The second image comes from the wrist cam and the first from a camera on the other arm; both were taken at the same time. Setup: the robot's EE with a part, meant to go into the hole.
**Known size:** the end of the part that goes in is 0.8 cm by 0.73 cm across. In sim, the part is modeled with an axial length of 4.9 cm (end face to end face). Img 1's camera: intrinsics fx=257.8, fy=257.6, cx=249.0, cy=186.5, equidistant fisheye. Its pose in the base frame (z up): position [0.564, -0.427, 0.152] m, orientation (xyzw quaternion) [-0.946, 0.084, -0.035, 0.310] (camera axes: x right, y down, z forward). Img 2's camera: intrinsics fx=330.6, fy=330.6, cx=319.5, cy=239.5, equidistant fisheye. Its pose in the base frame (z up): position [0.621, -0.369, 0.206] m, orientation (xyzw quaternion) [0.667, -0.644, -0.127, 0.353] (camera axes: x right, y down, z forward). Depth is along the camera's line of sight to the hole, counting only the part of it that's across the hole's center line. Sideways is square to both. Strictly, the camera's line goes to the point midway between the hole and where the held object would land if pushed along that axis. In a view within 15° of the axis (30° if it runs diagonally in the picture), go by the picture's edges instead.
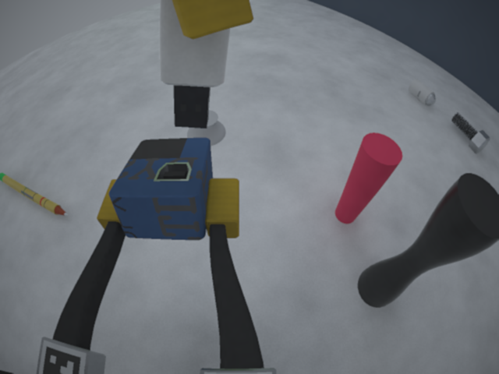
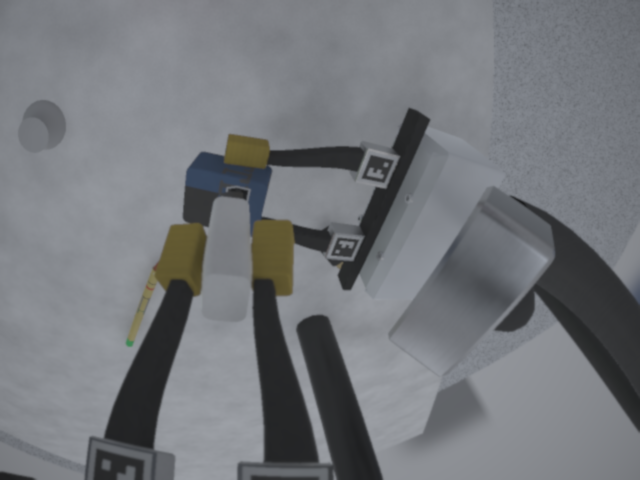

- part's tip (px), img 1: (192, 120)
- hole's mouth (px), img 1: (174, 171)
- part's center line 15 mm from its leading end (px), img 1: (194, 65)
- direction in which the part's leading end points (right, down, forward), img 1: [-0.14, 0.68, 0.72]
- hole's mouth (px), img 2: (236, 197)
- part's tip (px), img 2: (230, 201)
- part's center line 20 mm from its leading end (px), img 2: (228, 231)
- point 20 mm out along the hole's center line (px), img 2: (226, 226)
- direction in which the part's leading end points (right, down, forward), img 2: [-0.21, -0.52, 0.83]
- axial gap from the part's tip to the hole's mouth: 15.4 mm
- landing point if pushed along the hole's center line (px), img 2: (238, 181)
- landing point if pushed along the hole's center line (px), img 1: (197, 170)

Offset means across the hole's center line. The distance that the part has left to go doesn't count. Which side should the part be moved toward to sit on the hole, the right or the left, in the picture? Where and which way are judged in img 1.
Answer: left

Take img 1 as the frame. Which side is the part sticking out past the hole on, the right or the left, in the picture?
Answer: right

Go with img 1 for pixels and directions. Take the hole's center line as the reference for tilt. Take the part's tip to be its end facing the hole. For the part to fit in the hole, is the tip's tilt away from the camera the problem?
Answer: Yes
